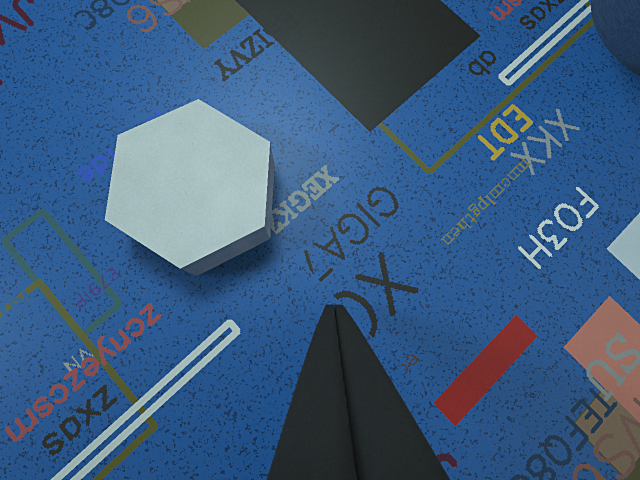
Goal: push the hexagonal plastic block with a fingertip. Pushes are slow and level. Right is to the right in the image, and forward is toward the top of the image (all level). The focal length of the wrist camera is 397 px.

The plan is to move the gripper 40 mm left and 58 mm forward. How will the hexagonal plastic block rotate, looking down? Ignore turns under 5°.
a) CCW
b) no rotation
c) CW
a
